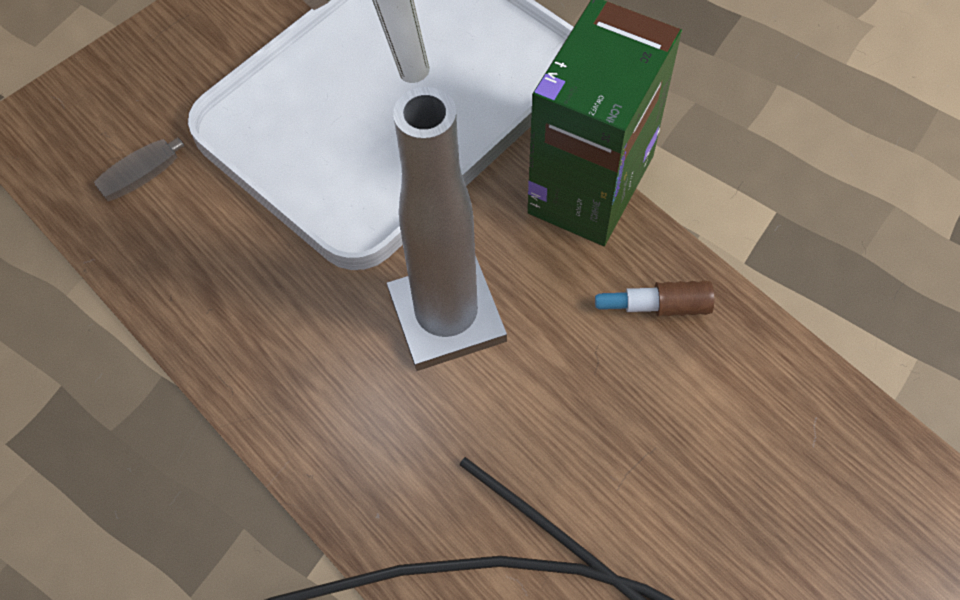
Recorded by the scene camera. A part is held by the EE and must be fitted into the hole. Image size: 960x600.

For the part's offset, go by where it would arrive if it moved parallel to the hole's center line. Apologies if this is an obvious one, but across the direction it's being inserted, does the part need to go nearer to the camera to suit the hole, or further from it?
nearer

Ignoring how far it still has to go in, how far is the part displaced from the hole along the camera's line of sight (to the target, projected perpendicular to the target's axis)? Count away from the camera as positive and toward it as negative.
+7.7 mm

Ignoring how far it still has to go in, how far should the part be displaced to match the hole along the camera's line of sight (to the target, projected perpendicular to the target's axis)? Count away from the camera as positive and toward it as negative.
-7.7 mm

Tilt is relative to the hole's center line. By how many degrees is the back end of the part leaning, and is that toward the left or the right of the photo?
7°, toward the left.

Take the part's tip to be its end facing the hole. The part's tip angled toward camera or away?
toward

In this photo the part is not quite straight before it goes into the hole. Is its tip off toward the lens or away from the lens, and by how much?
Toward the lens, 4°

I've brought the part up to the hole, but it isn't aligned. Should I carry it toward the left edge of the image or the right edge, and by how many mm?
The right edge, 1.7 mm
